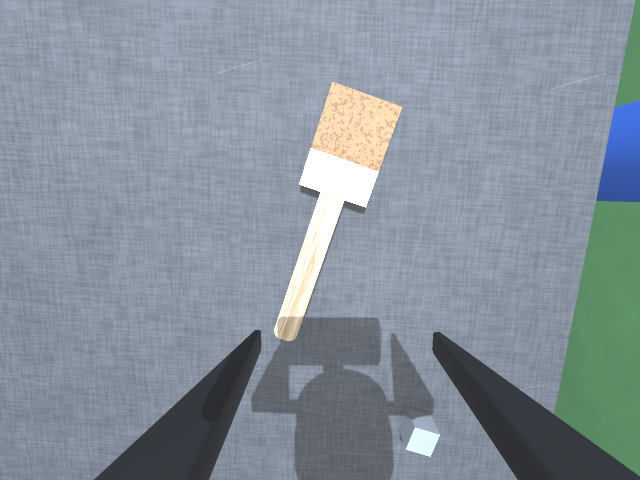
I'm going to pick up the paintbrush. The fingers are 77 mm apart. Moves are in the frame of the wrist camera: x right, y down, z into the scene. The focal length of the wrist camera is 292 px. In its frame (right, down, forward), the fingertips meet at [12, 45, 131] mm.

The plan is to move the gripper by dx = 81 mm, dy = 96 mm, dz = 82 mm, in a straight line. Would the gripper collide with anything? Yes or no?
No

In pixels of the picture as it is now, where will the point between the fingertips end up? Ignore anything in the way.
[447, 433]
